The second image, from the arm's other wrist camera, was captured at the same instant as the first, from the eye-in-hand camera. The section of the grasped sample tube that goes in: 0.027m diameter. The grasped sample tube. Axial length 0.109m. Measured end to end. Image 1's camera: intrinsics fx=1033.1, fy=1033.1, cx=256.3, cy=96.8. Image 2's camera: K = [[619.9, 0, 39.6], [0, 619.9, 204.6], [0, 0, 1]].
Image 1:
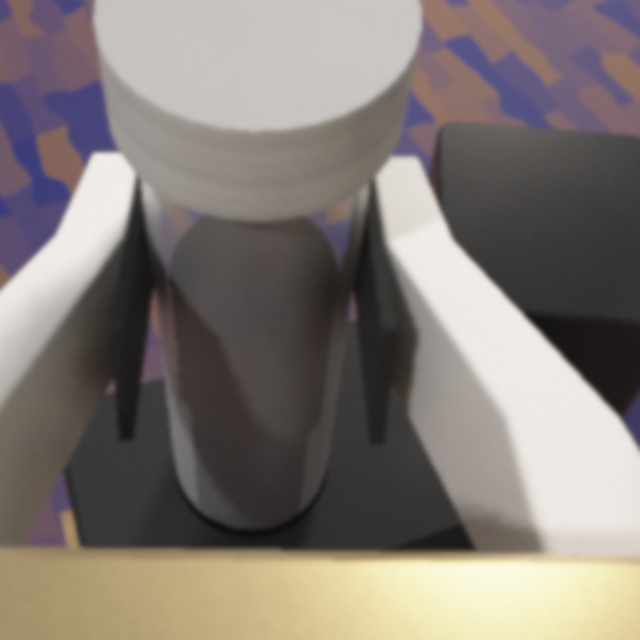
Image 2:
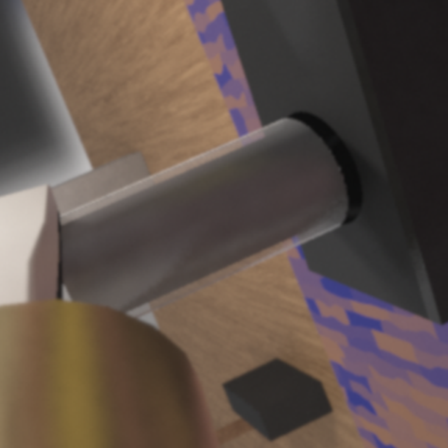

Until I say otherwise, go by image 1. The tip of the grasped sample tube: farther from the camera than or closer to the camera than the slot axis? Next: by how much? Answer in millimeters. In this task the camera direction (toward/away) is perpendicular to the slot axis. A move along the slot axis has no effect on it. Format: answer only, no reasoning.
0.0 mm

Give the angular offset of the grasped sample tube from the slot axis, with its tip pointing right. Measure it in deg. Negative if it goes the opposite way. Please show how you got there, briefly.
Tip at [251, 453]
50 mm back along its center line: [253, 310]
If it were straight, that would be at [252, 310]
The difference has a component of 0.4 px right
At about 7.04 px/mm, that's 0.4 / 7.04 = 0.1 mm
Its rear end leans asin(0.1 / 50) = 0° that way
Answer: 0

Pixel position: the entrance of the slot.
[251, 459]

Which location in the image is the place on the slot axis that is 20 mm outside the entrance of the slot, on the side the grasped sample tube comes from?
[251, 410]

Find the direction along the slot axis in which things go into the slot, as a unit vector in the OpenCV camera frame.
[-0.01, 0.66, 0.75]

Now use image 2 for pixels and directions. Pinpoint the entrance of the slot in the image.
[318, 168]

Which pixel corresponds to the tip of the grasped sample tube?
[309, 172]

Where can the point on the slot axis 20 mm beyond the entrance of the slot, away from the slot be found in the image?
[240, 203]

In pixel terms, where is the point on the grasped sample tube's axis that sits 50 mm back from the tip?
[109, 261]

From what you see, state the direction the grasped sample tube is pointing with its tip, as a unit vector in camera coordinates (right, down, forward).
[0.91, -0.39, 0.09]

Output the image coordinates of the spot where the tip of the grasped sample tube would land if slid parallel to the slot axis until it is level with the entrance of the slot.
[318, 168]

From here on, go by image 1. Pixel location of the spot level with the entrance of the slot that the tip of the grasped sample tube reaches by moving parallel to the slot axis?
[251, 459]
